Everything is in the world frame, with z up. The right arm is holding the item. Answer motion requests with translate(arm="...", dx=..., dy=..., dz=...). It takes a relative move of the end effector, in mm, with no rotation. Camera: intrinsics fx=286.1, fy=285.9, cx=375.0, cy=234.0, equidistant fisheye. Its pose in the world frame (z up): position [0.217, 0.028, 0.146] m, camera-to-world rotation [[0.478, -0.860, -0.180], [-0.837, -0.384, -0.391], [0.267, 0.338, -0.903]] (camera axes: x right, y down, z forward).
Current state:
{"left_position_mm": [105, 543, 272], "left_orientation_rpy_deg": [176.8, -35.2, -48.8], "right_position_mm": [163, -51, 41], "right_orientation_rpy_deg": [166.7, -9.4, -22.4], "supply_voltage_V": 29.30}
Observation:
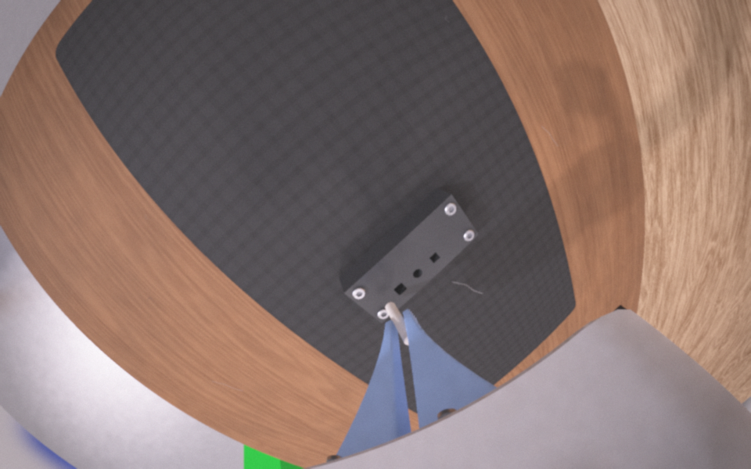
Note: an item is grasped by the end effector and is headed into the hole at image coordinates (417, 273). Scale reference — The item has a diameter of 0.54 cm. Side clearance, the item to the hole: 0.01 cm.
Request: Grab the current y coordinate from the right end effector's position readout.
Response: -51

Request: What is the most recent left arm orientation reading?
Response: [176.8, -35.2, -48.8]

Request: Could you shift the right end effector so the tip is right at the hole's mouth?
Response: translate(arm="right", dx=20, dy=-10, dz=-9)
